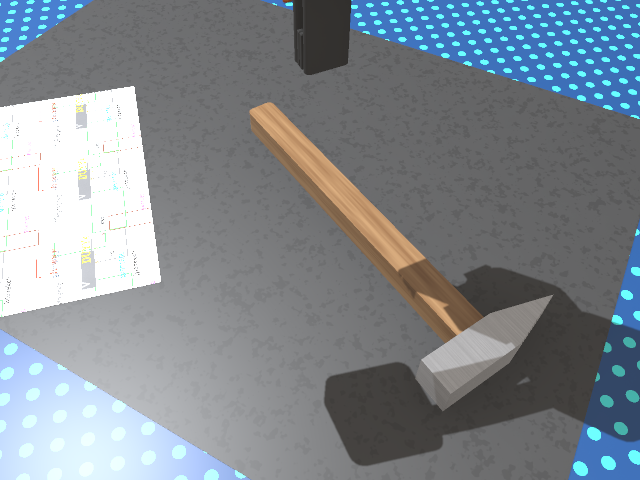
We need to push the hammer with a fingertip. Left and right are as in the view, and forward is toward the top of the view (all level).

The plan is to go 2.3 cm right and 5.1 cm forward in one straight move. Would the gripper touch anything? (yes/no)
no
